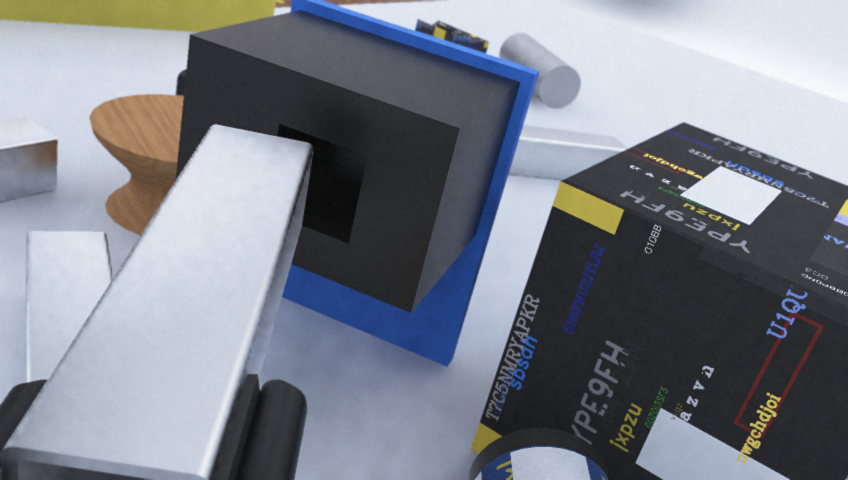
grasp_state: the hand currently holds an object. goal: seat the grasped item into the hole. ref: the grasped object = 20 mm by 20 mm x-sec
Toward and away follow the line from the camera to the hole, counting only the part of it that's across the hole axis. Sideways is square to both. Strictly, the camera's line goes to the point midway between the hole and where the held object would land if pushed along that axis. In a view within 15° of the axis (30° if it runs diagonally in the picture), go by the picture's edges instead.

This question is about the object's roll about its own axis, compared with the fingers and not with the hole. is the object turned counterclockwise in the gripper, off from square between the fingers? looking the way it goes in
no
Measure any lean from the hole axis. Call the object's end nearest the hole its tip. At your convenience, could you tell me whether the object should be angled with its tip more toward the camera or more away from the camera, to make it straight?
Toward
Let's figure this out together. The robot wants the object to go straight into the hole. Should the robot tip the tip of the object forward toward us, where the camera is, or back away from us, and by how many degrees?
Forward toward us, 14 degrees.
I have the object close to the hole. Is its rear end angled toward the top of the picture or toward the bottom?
Bottom
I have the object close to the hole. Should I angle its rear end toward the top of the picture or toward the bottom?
Top
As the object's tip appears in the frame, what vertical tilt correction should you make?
Tip tilted down
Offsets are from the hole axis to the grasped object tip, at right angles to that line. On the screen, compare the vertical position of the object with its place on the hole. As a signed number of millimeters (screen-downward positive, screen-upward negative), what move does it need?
+6.6 mm
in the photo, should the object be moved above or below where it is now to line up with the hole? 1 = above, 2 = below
2
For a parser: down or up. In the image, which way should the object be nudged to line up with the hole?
down
